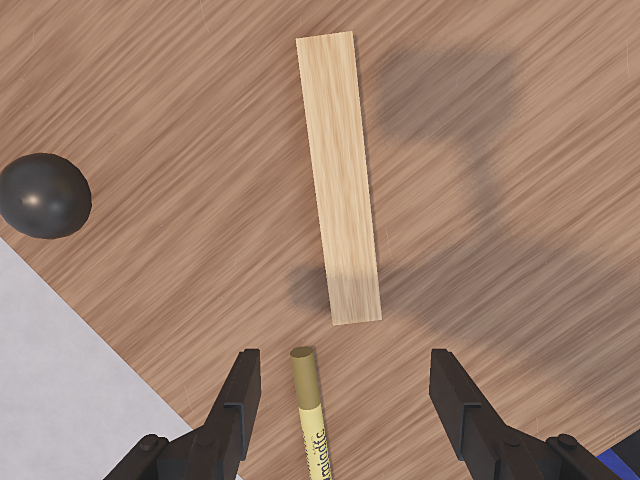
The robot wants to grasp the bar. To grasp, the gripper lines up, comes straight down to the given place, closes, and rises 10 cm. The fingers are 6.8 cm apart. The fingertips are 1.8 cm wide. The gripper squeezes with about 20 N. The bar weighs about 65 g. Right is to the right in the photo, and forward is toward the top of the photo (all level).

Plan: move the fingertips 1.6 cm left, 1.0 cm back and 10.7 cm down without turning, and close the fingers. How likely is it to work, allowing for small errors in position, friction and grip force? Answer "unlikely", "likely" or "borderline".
unlikely

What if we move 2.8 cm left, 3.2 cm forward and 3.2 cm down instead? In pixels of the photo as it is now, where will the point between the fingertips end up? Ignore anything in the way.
(280, 271)

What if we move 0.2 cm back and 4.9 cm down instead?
(339, 327)
